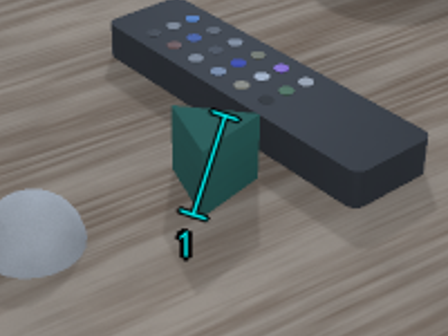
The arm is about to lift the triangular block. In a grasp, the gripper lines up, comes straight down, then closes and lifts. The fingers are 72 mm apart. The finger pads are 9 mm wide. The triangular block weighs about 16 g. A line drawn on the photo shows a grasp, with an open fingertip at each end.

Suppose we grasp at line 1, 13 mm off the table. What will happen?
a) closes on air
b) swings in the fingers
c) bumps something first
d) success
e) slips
d
